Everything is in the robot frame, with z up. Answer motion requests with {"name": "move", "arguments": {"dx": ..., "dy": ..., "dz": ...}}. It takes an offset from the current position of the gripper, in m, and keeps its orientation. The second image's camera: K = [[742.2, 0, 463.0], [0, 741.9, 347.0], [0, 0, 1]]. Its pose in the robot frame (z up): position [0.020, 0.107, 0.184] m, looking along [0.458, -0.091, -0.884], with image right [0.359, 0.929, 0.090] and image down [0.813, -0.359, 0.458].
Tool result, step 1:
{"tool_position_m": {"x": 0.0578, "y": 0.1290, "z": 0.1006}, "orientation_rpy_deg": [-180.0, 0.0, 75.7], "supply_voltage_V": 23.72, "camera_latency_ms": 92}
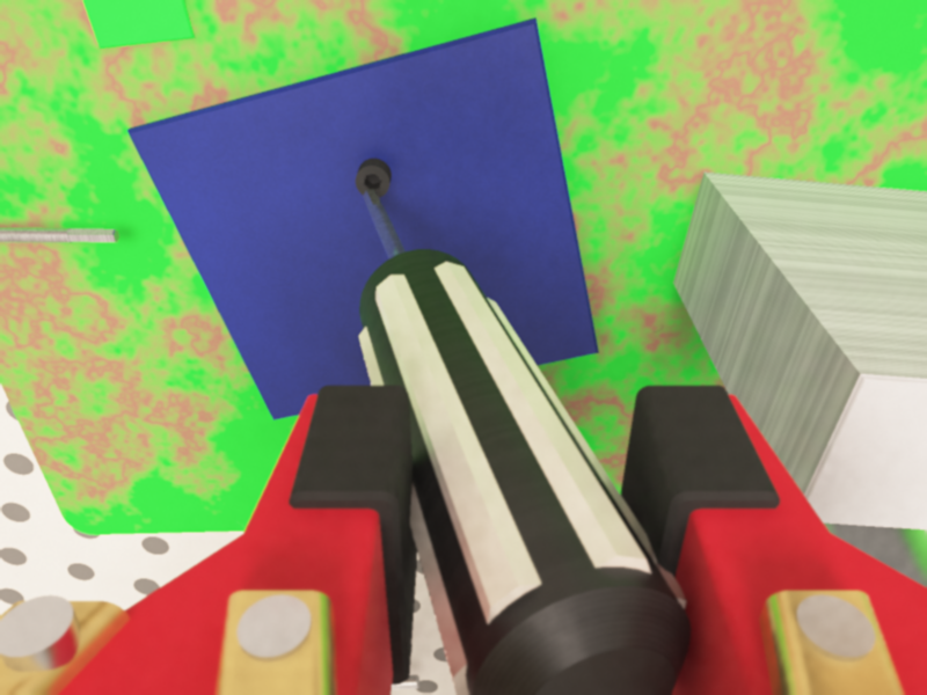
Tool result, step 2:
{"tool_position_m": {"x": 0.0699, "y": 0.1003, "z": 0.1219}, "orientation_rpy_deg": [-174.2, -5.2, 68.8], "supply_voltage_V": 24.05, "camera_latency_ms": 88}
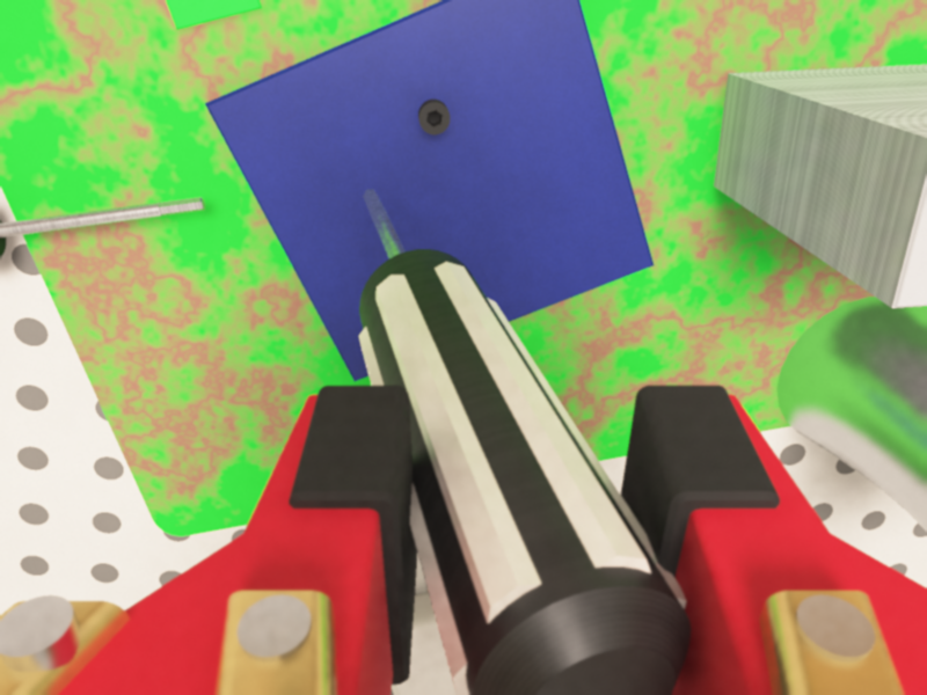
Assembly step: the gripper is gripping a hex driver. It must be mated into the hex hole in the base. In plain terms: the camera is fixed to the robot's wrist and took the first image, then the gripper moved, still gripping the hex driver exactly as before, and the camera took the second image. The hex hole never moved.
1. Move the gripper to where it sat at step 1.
{"name": "move", "arguments": {"dx": -0.0121, "dy": 0.0287, "dz": -0.0213}}
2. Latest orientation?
[-174.2, -5.2, 68.8]
